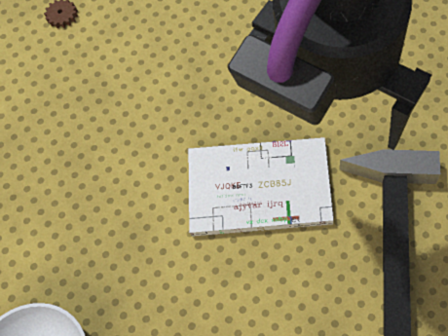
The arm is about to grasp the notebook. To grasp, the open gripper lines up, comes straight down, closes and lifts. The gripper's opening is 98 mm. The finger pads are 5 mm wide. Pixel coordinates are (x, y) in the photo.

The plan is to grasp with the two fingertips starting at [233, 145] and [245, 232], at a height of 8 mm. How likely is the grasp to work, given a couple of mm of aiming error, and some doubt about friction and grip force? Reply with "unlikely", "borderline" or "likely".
borderline
